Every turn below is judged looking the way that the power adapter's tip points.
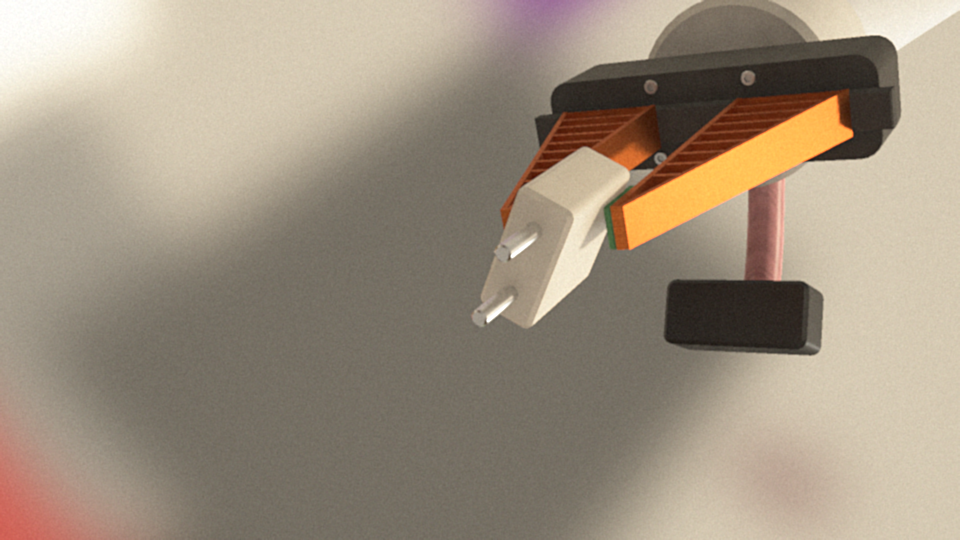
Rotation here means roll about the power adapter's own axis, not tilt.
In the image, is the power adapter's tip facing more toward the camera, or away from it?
Toward

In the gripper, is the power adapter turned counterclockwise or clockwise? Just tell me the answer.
Counterclockwise
